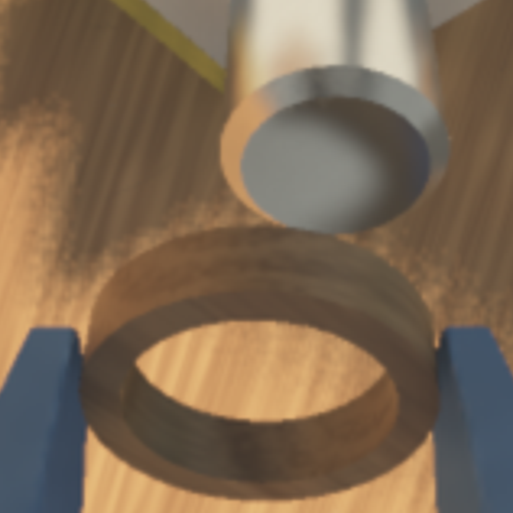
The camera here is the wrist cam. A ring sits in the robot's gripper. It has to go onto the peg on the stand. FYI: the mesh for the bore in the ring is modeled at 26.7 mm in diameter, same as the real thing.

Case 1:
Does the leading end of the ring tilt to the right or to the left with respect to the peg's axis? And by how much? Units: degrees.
1 degree right
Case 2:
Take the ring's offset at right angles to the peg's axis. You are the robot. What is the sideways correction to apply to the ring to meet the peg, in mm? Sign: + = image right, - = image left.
+7.4 mm
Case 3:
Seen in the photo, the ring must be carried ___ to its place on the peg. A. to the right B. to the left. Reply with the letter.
A
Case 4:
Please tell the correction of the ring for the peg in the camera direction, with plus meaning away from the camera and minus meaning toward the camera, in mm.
-14.9 mm
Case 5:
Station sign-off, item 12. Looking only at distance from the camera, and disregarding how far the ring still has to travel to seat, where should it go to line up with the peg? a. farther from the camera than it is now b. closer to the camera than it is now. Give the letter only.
b
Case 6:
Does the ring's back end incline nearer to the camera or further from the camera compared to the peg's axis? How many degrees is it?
0 degrees
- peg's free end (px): (335, 169)
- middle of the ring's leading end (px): (260, 344)
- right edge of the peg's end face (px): (430, 169)
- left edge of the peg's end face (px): (240, 169)
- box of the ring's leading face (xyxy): [89, 222, 433, 440]
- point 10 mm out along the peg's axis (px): (338, 245)
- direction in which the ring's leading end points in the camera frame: [0.03, -0.82, 0.58]
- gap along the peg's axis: 9.5 mm
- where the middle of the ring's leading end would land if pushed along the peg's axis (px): (262, 273)
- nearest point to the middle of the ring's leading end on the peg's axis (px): (338, 241)
